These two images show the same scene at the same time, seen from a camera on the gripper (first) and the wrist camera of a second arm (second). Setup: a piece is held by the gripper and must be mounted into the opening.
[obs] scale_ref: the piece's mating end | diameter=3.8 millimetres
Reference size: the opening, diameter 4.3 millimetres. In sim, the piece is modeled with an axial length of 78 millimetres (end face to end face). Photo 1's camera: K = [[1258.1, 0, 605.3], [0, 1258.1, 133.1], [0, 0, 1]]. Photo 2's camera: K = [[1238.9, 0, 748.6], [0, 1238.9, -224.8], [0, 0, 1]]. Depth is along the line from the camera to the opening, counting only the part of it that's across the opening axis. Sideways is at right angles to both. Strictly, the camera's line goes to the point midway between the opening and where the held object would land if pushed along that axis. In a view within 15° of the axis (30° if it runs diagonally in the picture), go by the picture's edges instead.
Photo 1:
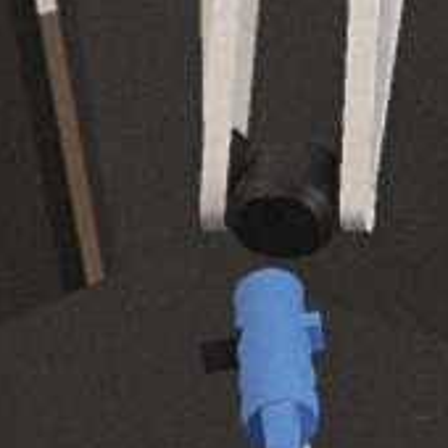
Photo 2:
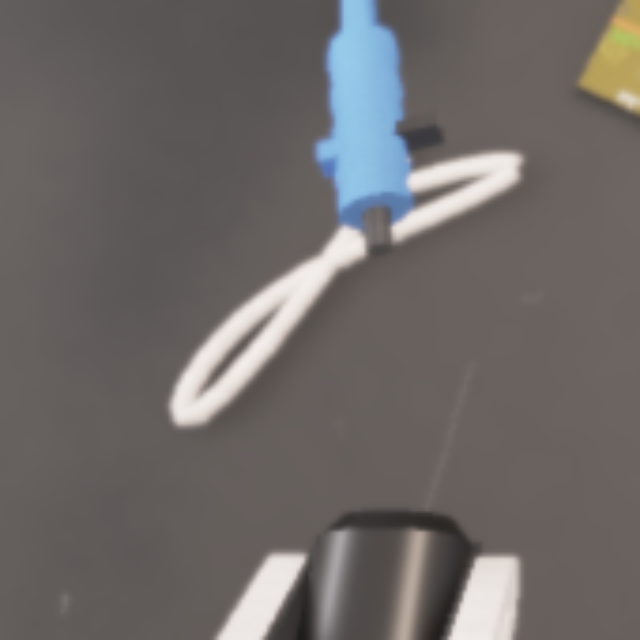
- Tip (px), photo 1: (266,274)
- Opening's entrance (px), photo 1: (271,213)
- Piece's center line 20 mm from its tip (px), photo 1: (275,361)
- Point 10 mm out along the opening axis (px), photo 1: (257,244)
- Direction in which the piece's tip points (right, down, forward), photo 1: [-0.28, -0.50, 0.82]
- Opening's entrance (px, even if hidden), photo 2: (402,516)
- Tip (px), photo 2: (379,250)
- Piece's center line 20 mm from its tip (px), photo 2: (368,119)
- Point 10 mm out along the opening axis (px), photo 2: (417,426)
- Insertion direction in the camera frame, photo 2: [0.00, 0.75, -0.66]
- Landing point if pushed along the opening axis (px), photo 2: (329,503)
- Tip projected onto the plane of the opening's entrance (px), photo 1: (308,177)
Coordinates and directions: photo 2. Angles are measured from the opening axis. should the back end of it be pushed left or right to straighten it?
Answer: right
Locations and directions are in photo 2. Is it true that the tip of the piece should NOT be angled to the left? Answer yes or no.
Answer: no
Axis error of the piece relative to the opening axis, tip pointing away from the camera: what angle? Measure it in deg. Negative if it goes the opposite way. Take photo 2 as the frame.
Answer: -8
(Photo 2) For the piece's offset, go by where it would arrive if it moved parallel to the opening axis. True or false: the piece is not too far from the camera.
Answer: True
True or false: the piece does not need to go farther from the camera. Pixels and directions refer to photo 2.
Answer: False
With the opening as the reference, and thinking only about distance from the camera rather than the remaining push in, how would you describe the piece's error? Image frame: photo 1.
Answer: Closer to the camera than the target
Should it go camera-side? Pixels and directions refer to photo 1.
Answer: No.
